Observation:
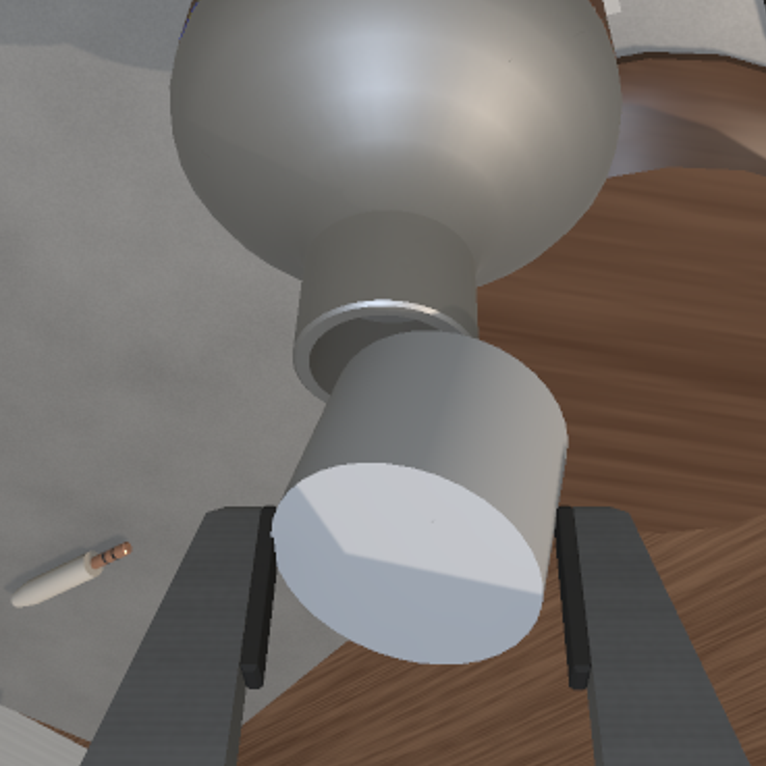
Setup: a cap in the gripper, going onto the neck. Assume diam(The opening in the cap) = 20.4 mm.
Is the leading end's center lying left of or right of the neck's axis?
right

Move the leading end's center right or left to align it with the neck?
left

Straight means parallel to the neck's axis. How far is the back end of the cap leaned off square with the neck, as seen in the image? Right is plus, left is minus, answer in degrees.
-13.4°

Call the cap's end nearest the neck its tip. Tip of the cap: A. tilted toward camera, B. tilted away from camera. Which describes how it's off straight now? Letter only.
B

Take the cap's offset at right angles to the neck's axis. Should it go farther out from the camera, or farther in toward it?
Farther in toward the camera, 3.5 mm.

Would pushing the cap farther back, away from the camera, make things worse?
Yes

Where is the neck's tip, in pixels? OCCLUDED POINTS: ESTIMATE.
(385, 365)

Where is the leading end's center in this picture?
(448, 426)

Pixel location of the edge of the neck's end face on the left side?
(292, 364)

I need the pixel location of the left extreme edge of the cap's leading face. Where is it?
(334, 405)

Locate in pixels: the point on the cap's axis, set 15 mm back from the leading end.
(411, 541)

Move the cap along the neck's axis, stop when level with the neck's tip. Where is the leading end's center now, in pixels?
(447, 387)

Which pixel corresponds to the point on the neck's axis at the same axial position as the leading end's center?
(384, 404)
